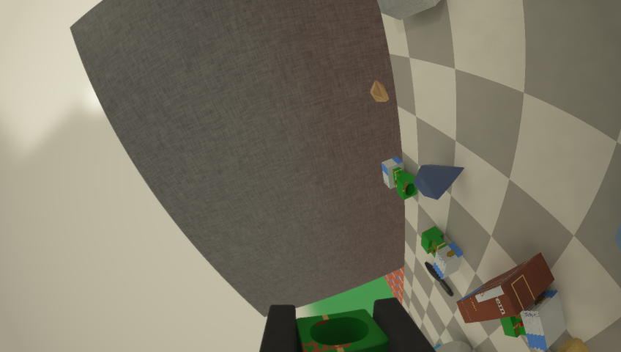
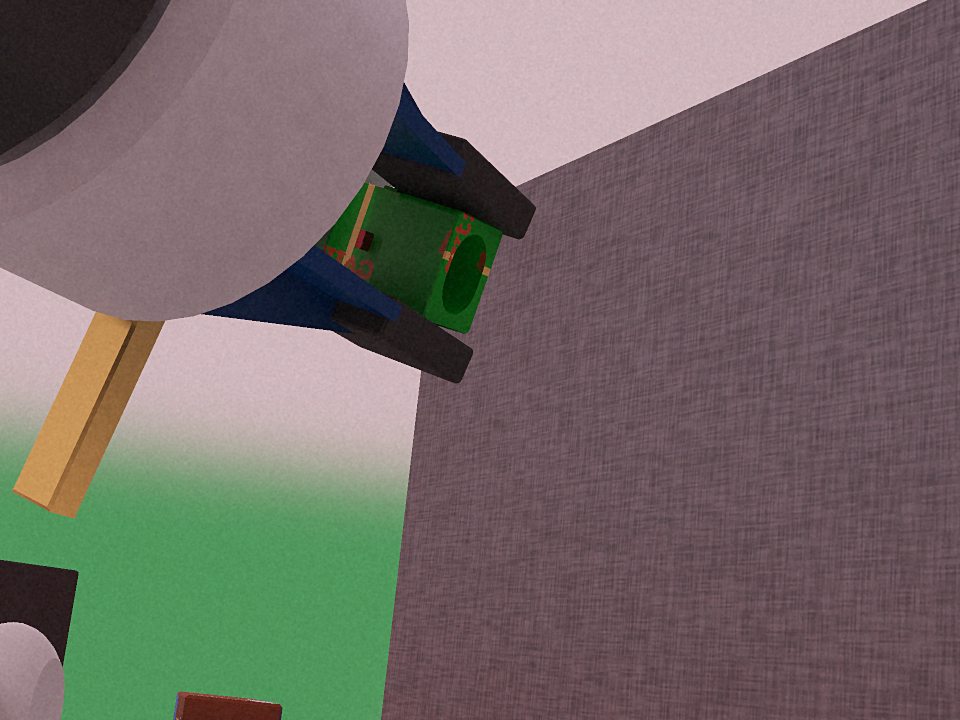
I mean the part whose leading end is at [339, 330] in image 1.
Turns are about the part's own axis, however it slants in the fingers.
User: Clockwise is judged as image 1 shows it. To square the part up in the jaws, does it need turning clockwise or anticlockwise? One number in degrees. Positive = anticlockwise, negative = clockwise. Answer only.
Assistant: -9
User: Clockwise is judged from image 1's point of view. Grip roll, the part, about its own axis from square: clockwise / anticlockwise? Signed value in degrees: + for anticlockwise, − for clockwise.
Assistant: +9
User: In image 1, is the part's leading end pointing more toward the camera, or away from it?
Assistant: Toward
